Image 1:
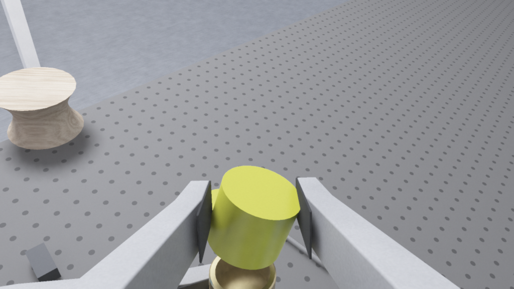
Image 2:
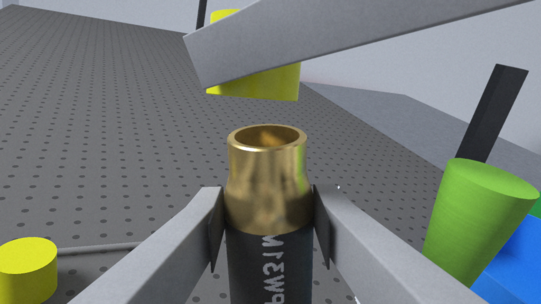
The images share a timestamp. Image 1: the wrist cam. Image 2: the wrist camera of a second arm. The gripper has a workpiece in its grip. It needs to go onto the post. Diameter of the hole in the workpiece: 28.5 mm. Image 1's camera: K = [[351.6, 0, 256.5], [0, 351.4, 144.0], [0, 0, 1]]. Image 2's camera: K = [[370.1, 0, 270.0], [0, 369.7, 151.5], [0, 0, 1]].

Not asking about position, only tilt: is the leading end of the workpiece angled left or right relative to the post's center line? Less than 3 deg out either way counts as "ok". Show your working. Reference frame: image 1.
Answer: Leading end at (243, 238)
20 mm back along its center line: (257, 201)
If it were straight, that would be at (245, 200)
The difference has a component of 12.9 px right
At about 2.61 px/mm, that's 12.9 / 2.61 = 4.9 mm
Its tail end leans asin(4.9 / 20) = 14° that way, so its leading end points left
Answer: left

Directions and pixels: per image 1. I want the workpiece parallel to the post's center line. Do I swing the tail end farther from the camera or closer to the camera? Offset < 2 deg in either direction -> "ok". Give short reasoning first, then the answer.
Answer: Leading end at (243, 238)
20 mm back along its center line: (257, 201)
If it were straight, that would be at (245, 200)
The difference has a component of 0.5 px farther from the camera
At about 1.68 px/mm, that's 0.5 / 1.68 = 0.3 mm
Its tail end leans asin(0.3 / 20) = 1° that way, so its leading end points closer to the camera
Answer: ok

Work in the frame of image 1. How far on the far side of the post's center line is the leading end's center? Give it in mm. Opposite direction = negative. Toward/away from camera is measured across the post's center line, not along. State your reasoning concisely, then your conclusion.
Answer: Image 1: leading end at (243, 238), post at (242, 270)
Image 2: leading end at (252, 97), post at (266, 135)
Let g be the gap along the axis, d the offset away from image 1's camera, and s the offset to the right in image 1
s ≈ -0.1 mm
In image 1 it looks 12.4 mm out along the axis: 0.64 g + 0.77 d = 12.4
In image 2 it looks 13.1 mm out along the axis: 0.94 g + 0.16 d + 0.29 s = 13.1
Solving: g = 13.1 mm, d = 5.2 mm
Answer: 5.2

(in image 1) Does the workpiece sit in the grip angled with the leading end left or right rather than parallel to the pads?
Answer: left
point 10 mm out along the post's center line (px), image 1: (243, 253)
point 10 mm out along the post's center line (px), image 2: (266, 107)
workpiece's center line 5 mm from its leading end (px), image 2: (253, 82)
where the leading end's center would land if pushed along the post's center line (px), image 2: (253, 133)
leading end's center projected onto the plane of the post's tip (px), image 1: (242, 260)

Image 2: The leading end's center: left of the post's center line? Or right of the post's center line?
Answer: left

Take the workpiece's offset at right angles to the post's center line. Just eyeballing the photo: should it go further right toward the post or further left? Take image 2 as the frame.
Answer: It should go further right.
